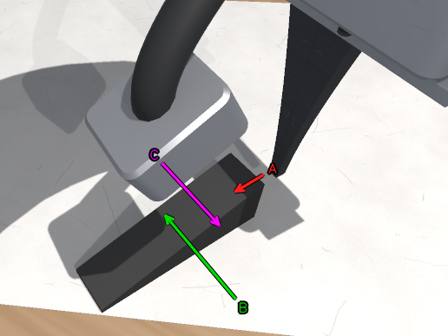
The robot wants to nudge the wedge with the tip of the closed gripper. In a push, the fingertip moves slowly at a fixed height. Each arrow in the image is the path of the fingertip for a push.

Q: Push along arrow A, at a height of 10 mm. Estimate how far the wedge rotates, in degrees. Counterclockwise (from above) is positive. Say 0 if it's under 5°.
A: 0

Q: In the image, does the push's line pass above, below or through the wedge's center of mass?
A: Through it

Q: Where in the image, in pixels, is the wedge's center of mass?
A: (190, 221)

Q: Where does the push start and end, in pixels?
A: From (262, 175) to (236, 191)
